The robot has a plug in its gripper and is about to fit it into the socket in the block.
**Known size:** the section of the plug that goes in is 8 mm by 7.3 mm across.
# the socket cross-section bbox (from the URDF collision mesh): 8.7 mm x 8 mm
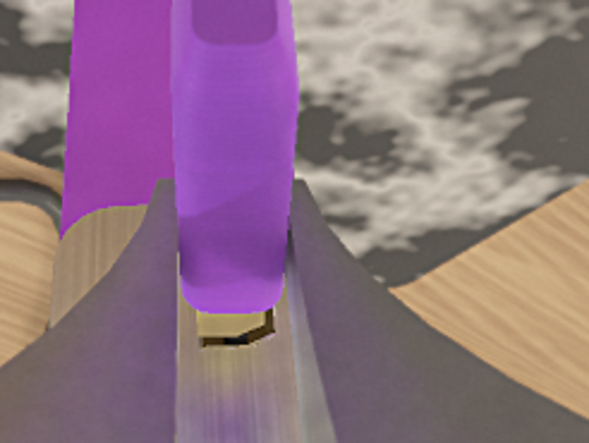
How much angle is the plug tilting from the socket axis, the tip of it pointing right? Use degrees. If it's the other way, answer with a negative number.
1

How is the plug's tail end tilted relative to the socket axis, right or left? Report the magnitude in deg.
Left, 1°

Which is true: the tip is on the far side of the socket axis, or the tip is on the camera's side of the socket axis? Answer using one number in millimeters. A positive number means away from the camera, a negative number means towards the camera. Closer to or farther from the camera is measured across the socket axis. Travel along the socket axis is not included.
0.0

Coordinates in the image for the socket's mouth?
(236, 306)

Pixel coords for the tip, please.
(229, 301)

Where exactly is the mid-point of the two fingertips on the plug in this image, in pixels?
(230, 203)

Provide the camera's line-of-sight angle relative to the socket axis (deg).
27°

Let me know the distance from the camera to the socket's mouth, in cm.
12.6 cm

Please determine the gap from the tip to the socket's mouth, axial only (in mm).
1.1 mm

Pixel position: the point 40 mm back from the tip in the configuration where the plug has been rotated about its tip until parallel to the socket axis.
(238, 76)

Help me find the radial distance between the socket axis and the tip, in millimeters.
0.8 mm
